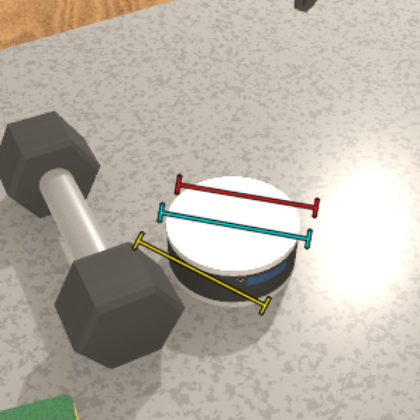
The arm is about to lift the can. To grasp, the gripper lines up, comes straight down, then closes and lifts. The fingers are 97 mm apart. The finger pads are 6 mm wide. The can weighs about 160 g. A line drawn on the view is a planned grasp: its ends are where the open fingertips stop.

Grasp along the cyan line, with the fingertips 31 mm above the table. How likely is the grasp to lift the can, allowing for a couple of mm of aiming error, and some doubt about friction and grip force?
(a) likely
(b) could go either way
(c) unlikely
a
